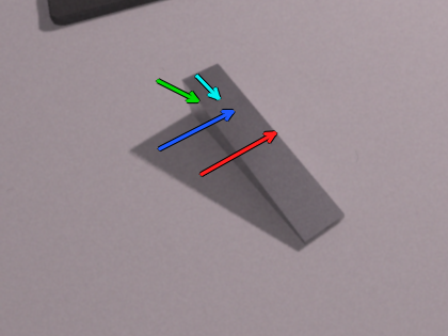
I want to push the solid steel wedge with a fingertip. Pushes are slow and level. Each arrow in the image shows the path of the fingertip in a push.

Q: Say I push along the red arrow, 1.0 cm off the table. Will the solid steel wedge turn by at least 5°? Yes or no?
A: Yes
